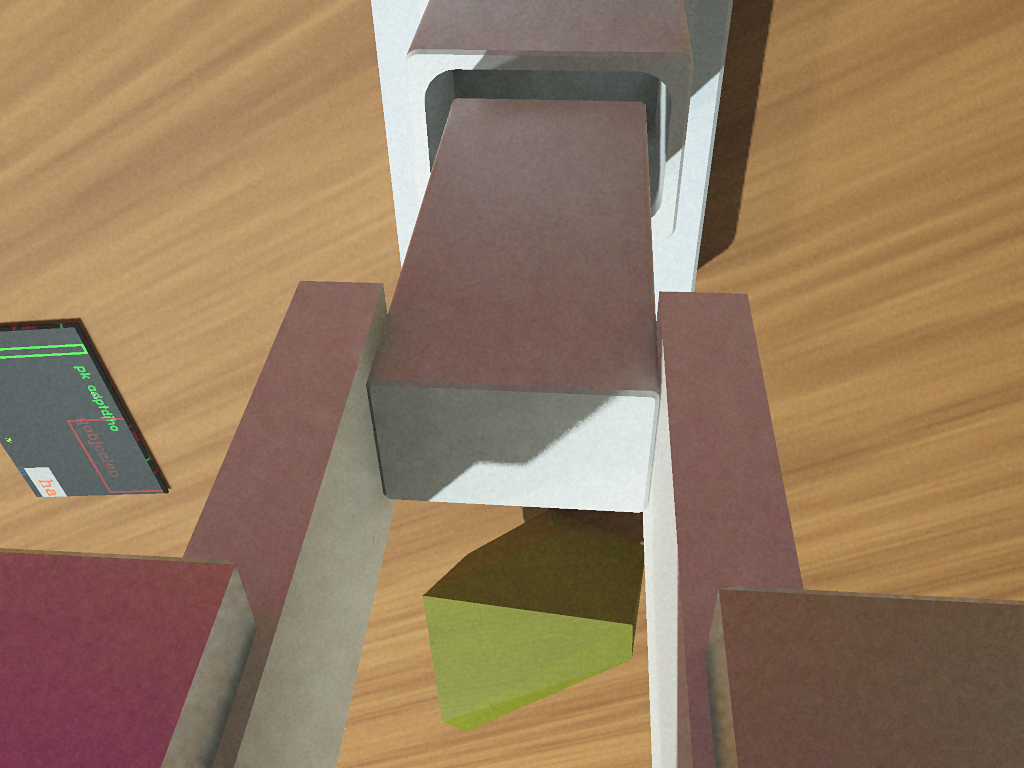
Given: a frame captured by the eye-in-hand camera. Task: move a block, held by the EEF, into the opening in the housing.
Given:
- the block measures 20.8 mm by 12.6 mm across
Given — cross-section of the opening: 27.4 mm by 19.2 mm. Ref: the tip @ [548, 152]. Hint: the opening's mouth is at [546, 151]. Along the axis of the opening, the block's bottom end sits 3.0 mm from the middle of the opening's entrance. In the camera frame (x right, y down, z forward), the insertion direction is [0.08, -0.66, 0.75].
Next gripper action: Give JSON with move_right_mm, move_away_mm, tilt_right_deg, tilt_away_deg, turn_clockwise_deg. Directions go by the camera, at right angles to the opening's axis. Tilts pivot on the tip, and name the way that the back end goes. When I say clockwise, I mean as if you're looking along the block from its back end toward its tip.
{"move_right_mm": -0.2, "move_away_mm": 1.5, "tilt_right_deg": 0, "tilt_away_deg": 0, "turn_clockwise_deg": 0}
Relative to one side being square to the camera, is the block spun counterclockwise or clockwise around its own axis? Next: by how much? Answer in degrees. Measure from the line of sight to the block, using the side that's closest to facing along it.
Counterclockwise, 5.8°
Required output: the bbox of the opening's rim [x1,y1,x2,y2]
[421, 68, 674, 227]
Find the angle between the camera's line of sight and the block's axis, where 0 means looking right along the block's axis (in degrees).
27.5°
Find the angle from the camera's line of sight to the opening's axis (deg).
27.5°
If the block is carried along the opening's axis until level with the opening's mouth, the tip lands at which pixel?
[549, 140]
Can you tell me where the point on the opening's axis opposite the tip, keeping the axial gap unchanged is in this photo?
[544, 164]
